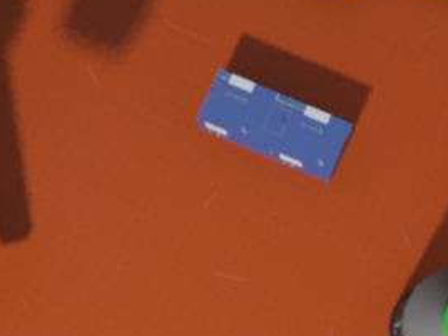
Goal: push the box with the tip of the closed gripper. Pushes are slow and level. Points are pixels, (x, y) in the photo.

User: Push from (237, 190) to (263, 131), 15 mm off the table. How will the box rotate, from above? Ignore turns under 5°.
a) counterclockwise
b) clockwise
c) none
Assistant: b
